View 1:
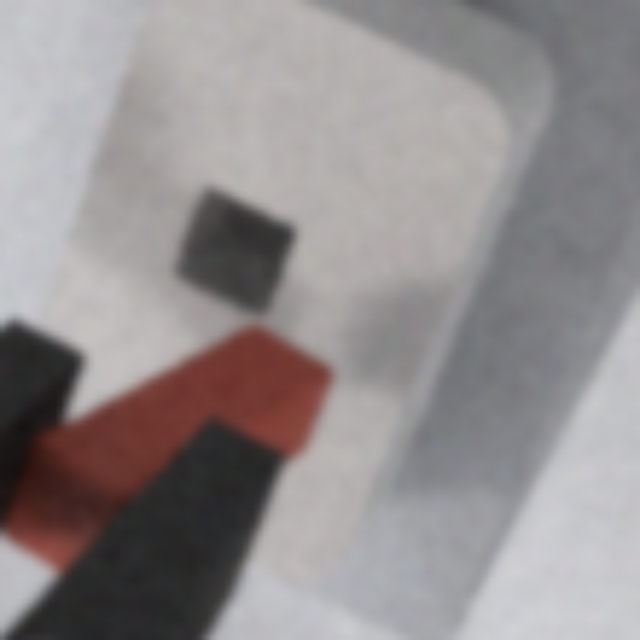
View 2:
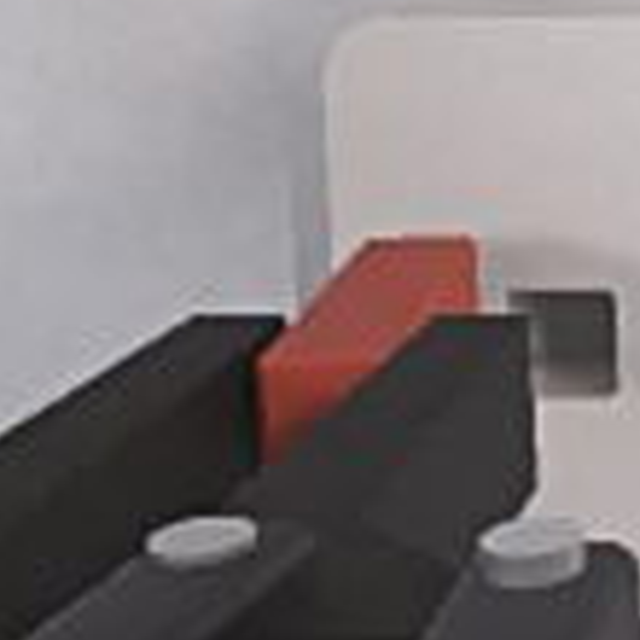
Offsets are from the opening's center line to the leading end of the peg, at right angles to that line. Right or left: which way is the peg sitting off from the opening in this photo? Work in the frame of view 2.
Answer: left
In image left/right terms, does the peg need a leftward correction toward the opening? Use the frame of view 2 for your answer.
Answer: No
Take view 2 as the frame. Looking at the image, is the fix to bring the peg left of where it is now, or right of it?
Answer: The fix is to bring it right.
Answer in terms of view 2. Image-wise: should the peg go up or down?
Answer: Down
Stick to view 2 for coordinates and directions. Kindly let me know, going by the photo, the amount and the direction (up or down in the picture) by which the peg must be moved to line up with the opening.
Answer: Down, 6 mm
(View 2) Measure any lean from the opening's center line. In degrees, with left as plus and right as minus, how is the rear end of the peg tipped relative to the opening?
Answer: -10.0°
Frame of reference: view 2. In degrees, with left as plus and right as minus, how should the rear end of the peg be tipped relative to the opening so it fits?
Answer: +10.0°
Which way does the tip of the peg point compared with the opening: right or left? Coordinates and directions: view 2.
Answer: Left
